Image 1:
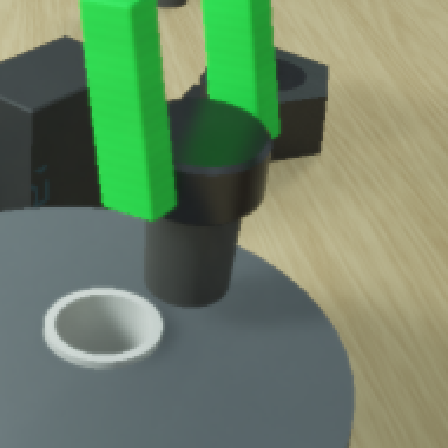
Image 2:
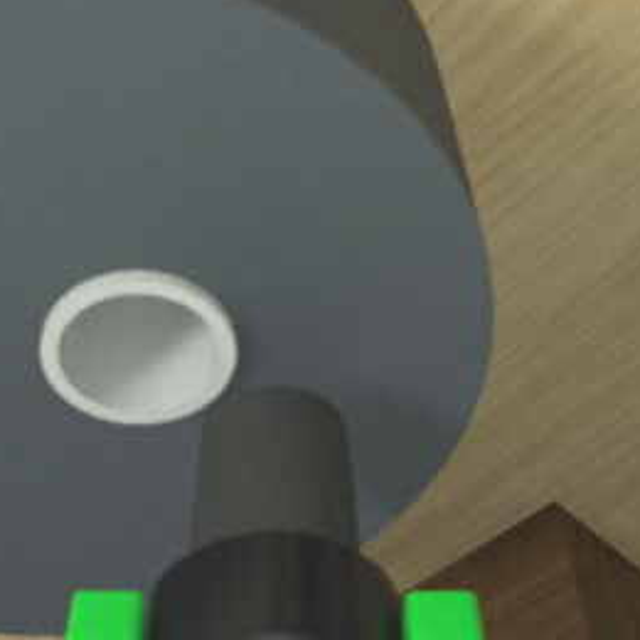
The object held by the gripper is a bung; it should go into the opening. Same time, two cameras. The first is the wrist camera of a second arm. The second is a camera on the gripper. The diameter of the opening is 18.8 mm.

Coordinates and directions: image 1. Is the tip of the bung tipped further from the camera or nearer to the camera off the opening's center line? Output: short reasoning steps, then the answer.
If it were straight, the bung would be seen about 55° from end-on
It's seen about 51° from end-on
Its rear end leans 55 - 51 = 4° nearer to the camera, so its tip points further from the camera
=> further

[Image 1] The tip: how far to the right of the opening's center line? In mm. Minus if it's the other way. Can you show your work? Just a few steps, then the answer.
Tip at (186, 279), opening at (103, 323)
Gap along the axis ≈ 5.7 mm
Pushed straight in, it lands at (185, 303)
Its miss has a component of 80.2 px to the right
Scale that way ≈ 5.15 px/mm
Offset = 80.2 / 5.15 = 15.6 mm
=> 15.6

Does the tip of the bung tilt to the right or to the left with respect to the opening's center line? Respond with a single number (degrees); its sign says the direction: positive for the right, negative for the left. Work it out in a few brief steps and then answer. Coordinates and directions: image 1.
Tip at (186, 279)
30 mm back along its center line: (200, 150)
If it were straight, that would be at (196, 144)
The difference has a component of 4.1 px to the right
At about 5.42 px/mm, that's 4.1 / 5.42 = 0.8 mm
Its rear end leans asin(0.8 / 30) = 2° that way, so its tip points to the left
=> -2

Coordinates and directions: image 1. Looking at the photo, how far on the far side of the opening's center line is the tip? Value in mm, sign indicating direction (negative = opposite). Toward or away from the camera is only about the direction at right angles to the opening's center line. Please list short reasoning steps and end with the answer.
Image 1: tip at (186, 279), opening at (103, 323)
Image 2: tip at (274, 434), opening at (138, 354)
Let g be the gap along the axis, d the offset away from image 1's camera, and s the offset to the right in image 1
s ≈ 15.6 mm
In image 1 it looks 8.8 mm out along the axis: 0.8 g + 0.6 d - 0.02 s = 8.8
In image 2 it looks 8.4 mm out along the axis: 0.7 g - 0.49 d + 0.53 s = 8.4
Solving: g = 5.6 mm, d = 7.7 mm
=> 7.7
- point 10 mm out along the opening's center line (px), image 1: (105, 280)
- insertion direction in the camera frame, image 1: [-0.06, 0.91, 0.41]
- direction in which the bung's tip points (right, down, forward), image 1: [-0.08, 0.88, 0.47]
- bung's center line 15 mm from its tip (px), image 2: (274, 546)
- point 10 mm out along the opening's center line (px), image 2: (134, 419)
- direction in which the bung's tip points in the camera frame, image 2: [0.00, -0.57, 0.82]
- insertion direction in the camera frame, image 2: [-0.04, -0.52, 0.85]
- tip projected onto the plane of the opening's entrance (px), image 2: (272, 398)

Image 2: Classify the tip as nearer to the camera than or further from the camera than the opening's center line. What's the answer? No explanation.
further

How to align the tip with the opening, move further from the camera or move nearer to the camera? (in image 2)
nearer

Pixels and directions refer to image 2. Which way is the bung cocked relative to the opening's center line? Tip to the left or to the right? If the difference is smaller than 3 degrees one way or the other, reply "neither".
neither

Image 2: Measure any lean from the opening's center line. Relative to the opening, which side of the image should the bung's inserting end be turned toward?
Left
